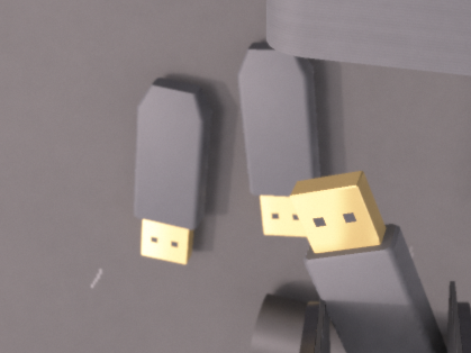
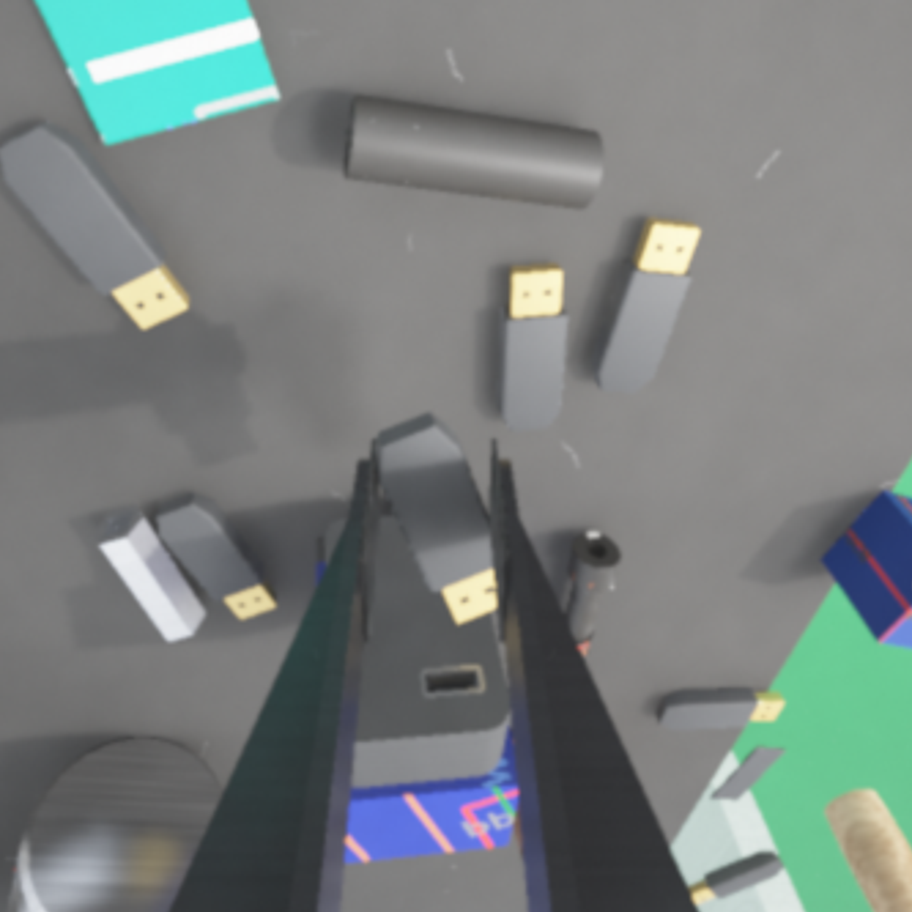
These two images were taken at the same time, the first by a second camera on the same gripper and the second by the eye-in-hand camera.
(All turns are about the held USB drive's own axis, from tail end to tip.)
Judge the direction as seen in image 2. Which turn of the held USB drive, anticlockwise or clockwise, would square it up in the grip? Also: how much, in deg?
Clockwise, 12°
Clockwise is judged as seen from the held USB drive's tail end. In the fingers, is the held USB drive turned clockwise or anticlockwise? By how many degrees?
Anticlockwise, 12°
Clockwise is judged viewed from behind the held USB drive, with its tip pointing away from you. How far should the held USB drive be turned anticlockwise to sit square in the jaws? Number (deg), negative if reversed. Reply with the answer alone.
-12
